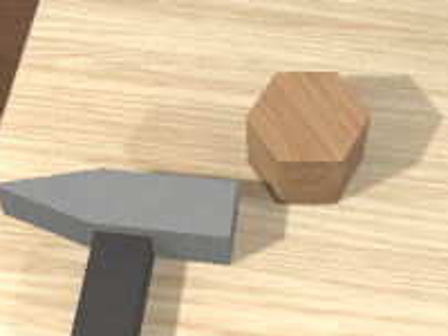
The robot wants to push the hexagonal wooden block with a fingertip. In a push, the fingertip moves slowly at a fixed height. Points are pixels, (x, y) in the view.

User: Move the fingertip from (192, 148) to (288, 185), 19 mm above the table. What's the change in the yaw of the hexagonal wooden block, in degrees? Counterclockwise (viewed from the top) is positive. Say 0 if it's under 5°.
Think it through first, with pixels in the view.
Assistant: In the view, it goes mostly right.
The center of mass is at (306, 138).
The push's line passes below the center of mass.
Pushing right, below the center of mass, turns it counterclockwise.
Answer: 25
